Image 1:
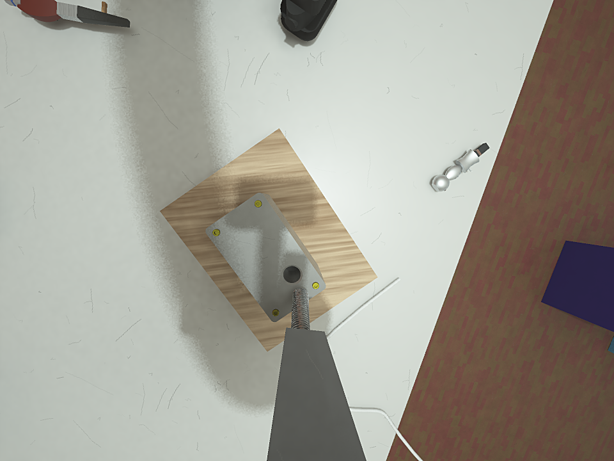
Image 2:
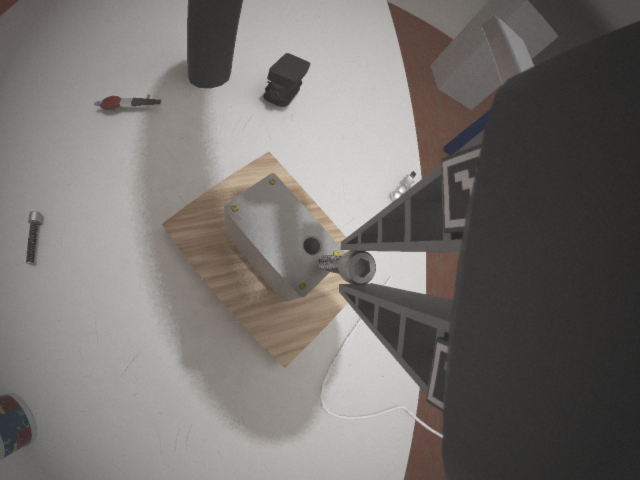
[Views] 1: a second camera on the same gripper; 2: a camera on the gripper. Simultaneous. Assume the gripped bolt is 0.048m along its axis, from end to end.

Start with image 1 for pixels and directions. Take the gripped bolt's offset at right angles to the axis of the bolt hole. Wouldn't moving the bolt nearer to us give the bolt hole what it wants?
Yes
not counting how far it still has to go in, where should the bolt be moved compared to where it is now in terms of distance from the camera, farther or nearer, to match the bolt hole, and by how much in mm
nearer, 12.0 mm
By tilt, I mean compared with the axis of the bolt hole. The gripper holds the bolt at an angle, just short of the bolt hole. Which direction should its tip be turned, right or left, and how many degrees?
Left, 3 degrees
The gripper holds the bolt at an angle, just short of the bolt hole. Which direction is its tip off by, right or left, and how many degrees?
Right, 3 degrees
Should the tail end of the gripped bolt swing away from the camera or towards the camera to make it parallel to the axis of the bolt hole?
Towards
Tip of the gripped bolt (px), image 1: (300, 294)
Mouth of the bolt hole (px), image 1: (291, 275)
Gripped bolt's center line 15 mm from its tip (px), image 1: (300, 310)
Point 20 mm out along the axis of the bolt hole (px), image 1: (291, 286)
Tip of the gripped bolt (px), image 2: (324, 262)
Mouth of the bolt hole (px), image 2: (312, 245)
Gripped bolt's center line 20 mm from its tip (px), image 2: (337, 264)
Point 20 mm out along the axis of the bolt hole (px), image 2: (323, 236)
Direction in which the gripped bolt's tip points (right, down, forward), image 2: [-0.33, 0.03, 0.94]
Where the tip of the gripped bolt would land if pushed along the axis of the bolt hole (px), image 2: (323, 263)
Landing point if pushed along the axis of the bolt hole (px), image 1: (300, 293)
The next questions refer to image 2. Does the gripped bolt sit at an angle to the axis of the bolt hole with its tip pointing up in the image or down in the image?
Up
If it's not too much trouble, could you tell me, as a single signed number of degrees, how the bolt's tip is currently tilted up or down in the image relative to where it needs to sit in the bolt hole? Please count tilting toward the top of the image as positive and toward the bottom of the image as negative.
+15°
